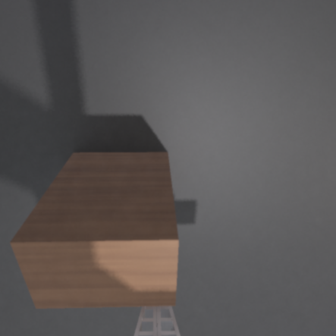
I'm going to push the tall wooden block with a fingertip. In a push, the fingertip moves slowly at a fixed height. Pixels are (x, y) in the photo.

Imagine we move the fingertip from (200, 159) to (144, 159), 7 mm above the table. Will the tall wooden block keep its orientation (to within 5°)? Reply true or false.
false
